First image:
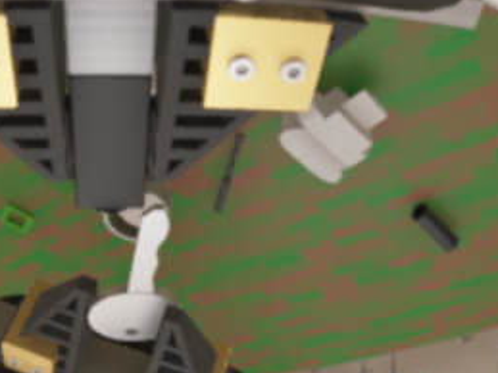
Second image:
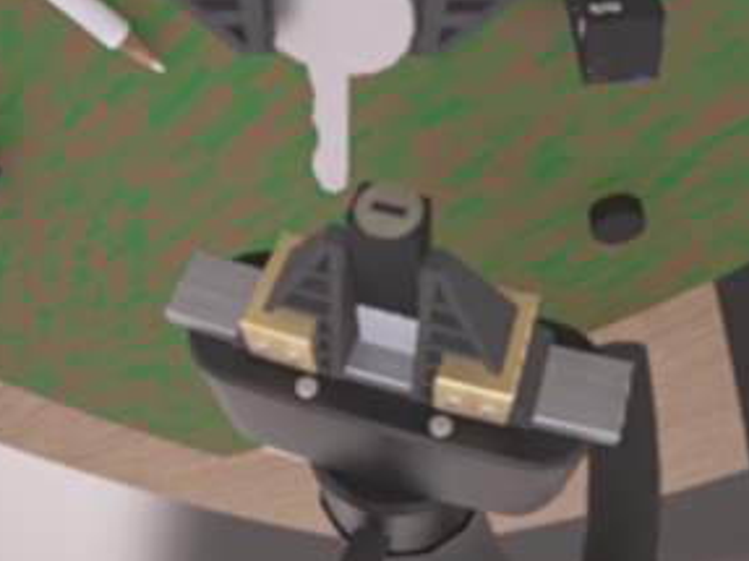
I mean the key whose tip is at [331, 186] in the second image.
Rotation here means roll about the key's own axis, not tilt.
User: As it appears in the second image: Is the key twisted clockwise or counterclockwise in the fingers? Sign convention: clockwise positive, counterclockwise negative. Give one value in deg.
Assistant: +20
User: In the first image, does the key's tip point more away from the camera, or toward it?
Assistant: toward
